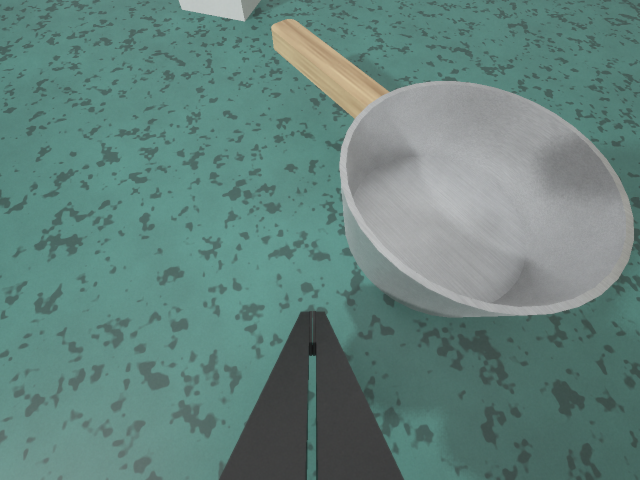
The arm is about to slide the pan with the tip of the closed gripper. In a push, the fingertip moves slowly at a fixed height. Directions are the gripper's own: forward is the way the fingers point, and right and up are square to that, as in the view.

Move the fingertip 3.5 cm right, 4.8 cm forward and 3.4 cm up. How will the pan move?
It slides, and turns clockwise by about 10° (seen from above).
